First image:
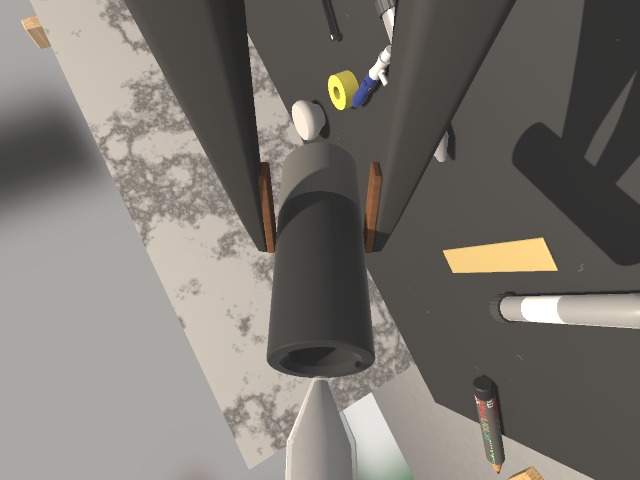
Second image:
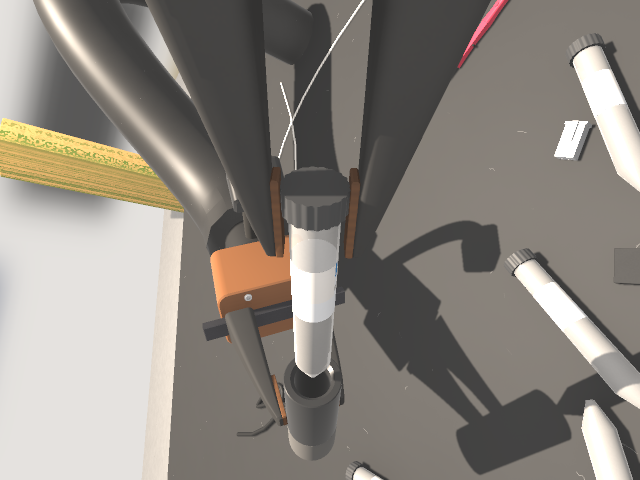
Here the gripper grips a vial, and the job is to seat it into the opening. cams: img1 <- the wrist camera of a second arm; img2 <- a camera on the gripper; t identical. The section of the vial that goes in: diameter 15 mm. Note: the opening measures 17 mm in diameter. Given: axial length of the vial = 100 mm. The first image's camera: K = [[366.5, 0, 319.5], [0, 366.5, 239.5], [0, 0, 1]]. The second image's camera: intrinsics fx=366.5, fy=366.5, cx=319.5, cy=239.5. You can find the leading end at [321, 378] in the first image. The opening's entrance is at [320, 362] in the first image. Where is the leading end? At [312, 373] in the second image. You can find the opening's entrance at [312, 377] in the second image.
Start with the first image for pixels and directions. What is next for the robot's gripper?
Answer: It's lined up and straight, so slide it straight in.
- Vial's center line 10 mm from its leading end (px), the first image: [321, 424]
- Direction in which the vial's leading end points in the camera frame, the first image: [-0.01, -0.80, 0.60]
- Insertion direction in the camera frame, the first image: [-0.01, -0.80, 0.60]
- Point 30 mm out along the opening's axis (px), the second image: [313, 340]
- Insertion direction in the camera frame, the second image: [-0.02, 0.74, 0.67]
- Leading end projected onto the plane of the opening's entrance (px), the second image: [312, 377]
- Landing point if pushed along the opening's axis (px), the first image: [320, 362]
